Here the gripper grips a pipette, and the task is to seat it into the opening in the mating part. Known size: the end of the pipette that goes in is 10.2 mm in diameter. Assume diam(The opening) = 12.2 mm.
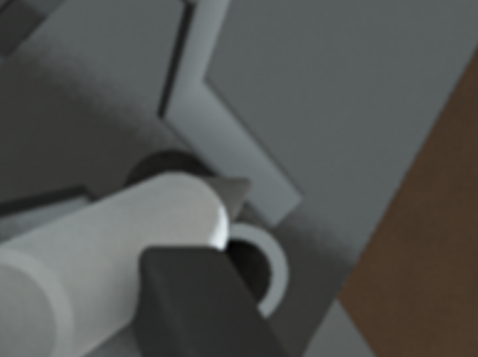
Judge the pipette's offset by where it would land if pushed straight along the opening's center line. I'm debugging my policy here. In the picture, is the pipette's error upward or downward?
Upward
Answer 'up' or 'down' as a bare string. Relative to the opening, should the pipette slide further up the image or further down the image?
down
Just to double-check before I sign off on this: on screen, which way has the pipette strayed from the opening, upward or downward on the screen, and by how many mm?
Upward, 14.0 mm
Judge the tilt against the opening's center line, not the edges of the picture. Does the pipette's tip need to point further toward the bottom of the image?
No
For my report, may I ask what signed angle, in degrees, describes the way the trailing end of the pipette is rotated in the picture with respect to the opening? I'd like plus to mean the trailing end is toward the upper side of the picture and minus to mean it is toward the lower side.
+10°
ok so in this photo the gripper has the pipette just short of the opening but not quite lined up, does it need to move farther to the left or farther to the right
farther to the left
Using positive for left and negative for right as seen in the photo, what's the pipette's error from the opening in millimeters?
-1.1 mm
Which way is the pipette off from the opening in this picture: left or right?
right
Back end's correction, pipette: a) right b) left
a
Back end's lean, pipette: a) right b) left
b
